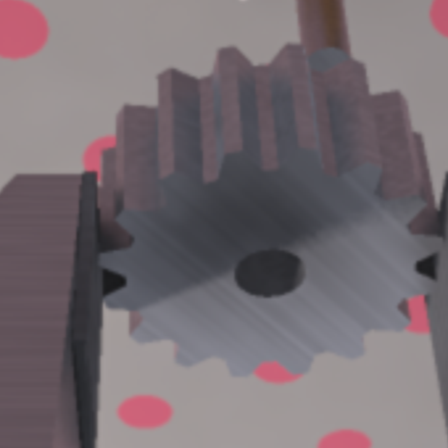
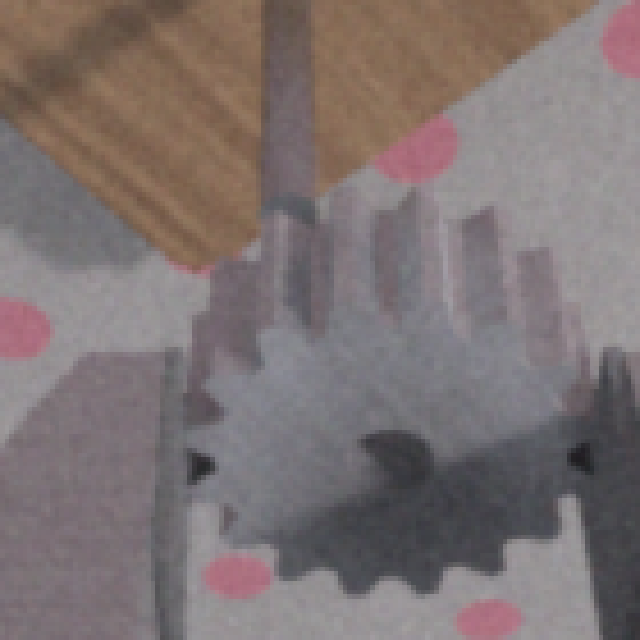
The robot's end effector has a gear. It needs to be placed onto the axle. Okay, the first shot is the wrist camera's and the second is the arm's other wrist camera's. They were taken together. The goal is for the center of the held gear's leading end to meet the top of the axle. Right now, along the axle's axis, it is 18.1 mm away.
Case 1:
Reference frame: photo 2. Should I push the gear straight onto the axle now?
Not yet. Shift the gear 8.6 mm left and 0.8 mm closer to the camera. Then slide it straight on.
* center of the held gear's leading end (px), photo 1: x=261, y=170
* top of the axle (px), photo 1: x=327, y=67
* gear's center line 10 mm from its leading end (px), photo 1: x=267, y=237
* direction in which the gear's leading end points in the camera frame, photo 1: [-0.02, -0.76, 0.64]
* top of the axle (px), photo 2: x=288, y=217
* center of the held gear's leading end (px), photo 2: x=385, y=344
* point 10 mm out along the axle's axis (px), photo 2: x=288, y=283
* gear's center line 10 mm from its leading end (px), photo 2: x=388, y=420
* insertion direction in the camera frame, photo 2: [0.00, -0.74, 0.67]
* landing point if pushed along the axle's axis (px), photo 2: x=377, y=219
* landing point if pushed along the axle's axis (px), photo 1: x=254, y=65
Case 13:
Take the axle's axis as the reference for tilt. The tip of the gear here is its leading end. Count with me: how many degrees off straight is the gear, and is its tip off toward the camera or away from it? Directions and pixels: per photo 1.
2 degrees, toward the camera.
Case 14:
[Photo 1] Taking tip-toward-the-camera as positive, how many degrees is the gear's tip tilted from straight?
2 degrees
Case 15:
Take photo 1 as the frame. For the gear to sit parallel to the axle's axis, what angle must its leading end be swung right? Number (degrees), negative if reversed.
+1
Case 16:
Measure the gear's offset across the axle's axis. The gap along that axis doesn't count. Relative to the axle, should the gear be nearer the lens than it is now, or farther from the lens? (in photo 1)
Farther
